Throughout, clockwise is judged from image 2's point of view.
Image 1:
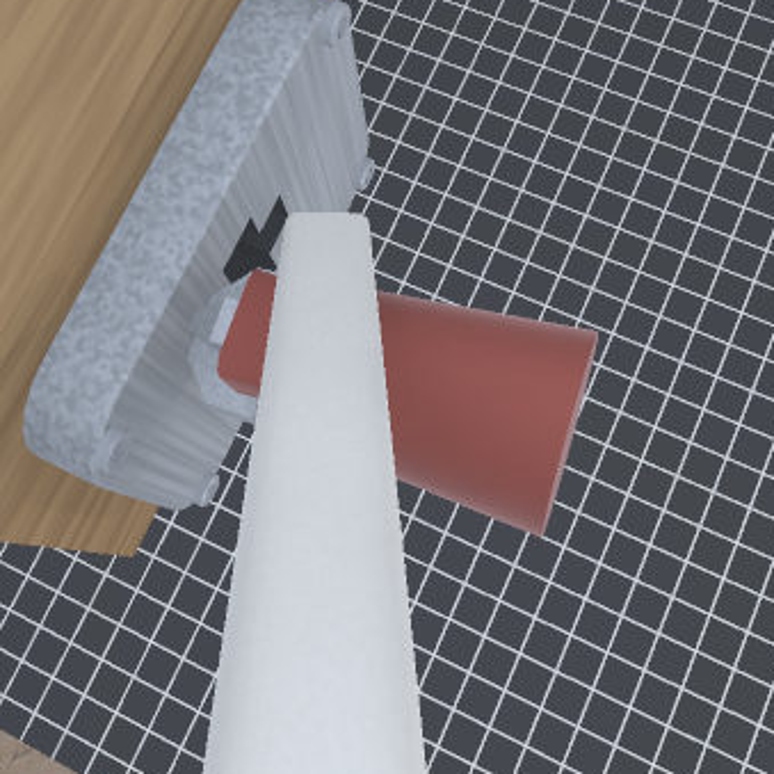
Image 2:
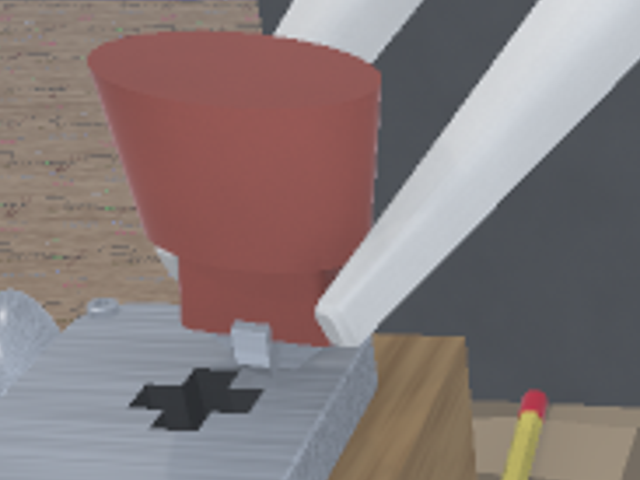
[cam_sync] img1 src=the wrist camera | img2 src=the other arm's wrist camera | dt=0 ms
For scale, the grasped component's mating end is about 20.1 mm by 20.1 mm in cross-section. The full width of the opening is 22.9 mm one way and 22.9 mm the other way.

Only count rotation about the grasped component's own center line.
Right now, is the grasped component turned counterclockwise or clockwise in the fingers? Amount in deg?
counterclockwise, 24.5 deg
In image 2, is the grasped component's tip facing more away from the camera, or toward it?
away
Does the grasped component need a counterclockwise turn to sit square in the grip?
no
